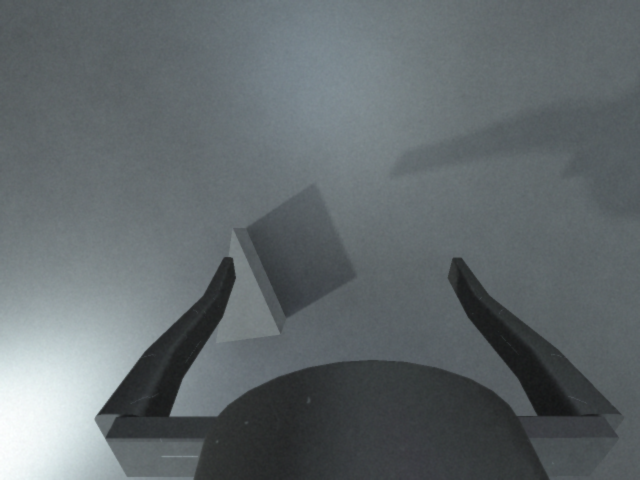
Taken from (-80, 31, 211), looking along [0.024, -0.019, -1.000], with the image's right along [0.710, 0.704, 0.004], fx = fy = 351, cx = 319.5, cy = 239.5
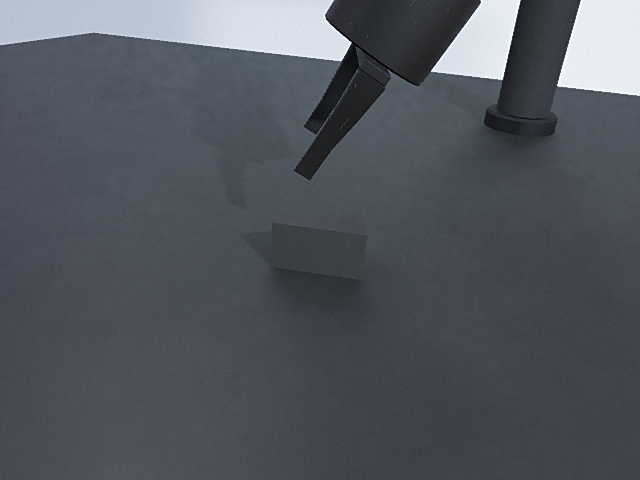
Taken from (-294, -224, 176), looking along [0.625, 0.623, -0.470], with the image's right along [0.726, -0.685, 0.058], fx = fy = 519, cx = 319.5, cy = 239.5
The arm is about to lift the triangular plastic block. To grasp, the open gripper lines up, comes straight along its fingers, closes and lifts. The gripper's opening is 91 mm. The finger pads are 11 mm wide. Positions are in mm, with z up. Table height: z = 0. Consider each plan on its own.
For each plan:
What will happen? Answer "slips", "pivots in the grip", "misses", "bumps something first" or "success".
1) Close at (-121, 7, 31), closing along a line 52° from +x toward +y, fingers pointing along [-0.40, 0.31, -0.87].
misses
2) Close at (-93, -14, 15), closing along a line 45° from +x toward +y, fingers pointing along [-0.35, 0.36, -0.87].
success
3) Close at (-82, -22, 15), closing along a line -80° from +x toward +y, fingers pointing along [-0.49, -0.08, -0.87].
success
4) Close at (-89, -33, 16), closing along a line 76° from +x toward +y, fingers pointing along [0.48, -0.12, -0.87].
success
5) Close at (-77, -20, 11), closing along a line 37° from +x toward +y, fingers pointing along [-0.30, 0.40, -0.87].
success
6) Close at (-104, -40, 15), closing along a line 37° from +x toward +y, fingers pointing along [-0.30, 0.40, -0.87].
bumps something first
